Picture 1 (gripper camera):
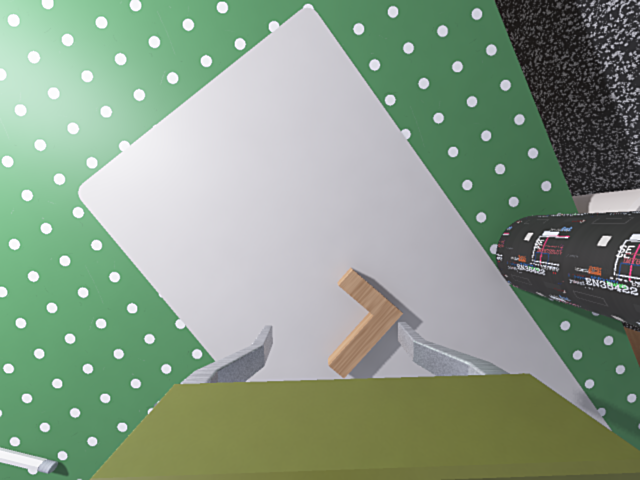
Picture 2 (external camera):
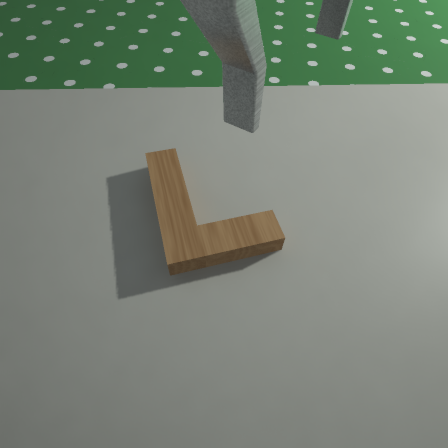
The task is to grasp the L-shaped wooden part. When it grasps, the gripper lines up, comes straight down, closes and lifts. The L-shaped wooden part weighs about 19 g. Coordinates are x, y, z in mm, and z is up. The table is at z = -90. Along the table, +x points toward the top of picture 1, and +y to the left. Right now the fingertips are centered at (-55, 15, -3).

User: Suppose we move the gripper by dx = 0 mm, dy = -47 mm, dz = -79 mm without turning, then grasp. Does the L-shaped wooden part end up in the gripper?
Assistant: Yes

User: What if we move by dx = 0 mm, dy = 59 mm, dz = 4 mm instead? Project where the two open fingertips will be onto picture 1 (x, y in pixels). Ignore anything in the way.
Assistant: (169, 339) and (300, 335)

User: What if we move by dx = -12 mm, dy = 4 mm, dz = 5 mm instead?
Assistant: (264, 359) and (393, 355)

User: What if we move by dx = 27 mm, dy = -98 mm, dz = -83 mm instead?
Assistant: (389, 265) and (467, 263)

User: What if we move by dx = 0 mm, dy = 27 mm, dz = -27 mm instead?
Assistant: (242, 316) and (347, 313)

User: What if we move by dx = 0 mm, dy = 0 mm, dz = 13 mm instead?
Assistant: (268, 346) and (406, 342)

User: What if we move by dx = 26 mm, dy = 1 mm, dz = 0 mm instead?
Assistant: (270, 293) and (397, 289)
